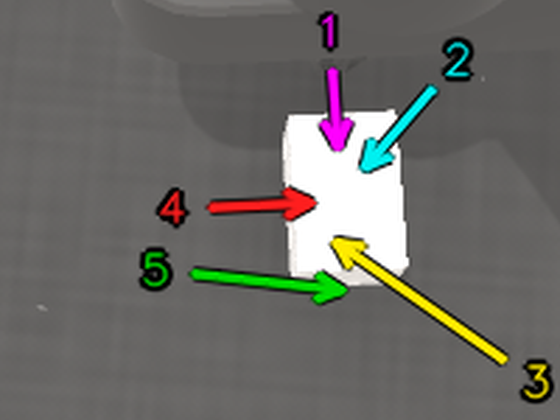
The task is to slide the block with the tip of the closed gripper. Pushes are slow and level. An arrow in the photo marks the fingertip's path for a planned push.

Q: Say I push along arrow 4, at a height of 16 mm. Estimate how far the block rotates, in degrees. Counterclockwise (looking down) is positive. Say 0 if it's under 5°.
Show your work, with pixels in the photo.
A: The push goes from (212, 207) to (310, 203).
In the photo, it goes mostly right.
The center of mass is at (342, 201).
The push's line passes through the center of mass.
Pushing right, through the center of mass, slides it with almost no turn.
Answer: 0
